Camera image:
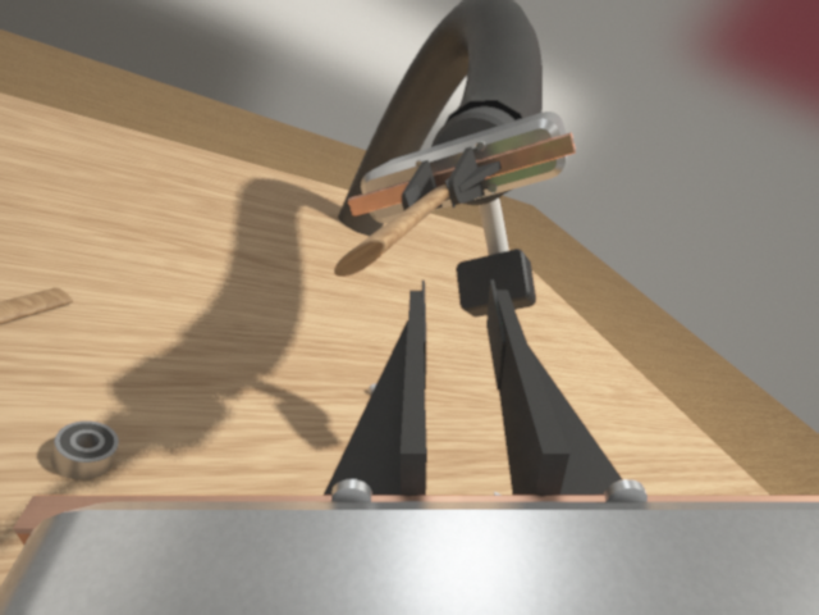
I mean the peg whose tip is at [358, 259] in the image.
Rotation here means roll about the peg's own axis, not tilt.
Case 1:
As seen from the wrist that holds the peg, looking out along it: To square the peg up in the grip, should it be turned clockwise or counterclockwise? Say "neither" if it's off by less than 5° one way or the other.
counterclockwise
